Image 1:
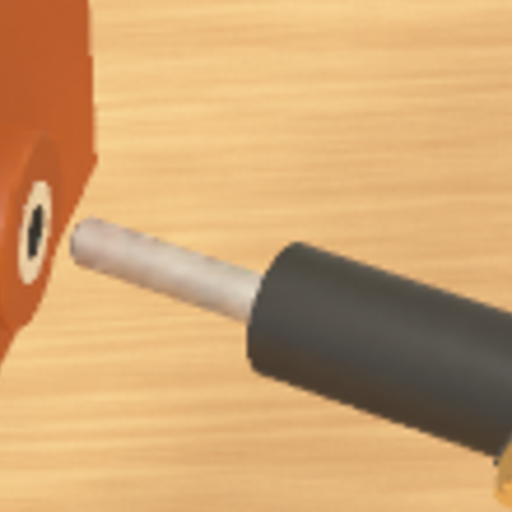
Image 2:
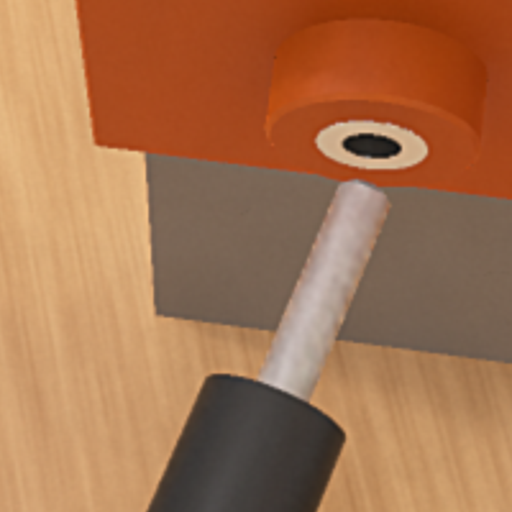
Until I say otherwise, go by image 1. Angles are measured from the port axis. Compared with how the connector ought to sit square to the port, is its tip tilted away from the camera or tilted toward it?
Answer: Away from the camera
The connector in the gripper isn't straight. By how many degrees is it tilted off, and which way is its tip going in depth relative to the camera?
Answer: 12°, tip away from the camera
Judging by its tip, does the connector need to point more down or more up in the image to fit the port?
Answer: down
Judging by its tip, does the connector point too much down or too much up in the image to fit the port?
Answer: up
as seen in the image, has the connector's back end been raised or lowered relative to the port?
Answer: it's been lowered.
